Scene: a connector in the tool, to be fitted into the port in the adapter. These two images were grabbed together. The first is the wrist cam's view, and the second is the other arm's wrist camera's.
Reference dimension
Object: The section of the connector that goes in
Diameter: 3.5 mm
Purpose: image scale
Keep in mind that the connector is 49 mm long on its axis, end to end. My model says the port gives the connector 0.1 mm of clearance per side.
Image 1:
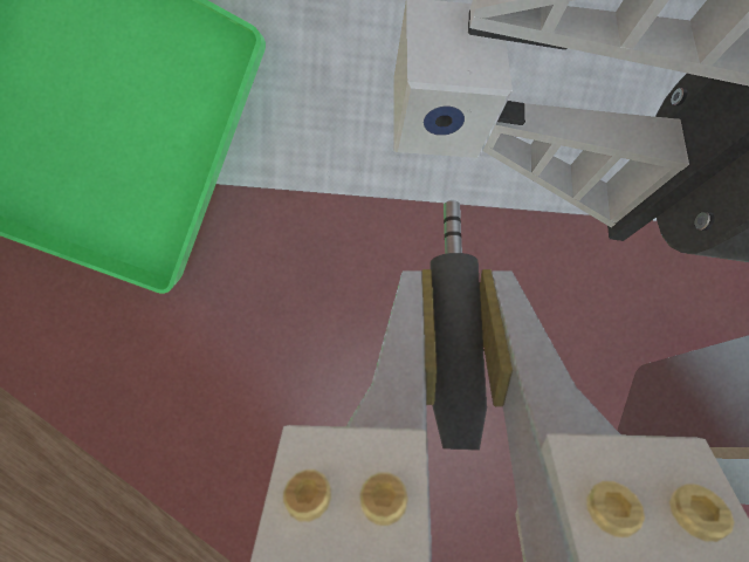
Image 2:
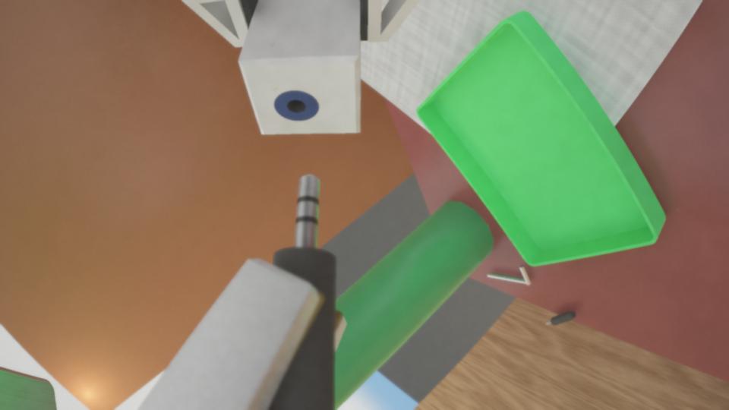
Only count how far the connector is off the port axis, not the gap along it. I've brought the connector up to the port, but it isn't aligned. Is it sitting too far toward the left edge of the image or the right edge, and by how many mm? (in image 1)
The right edge, 0.7 mm
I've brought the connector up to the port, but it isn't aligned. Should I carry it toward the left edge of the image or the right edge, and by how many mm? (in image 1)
The left edge, 0.7 mm
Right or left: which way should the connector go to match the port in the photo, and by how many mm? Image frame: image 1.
Left, 0.7 mm
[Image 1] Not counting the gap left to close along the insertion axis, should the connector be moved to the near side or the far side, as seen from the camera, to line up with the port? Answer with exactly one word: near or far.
near
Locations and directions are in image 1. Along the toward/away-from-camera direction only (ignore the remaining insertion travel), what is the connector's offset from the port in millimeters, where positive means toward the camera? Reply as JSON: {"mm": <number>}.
{"mm": -4.6}
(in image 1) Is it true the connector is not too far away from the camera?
No
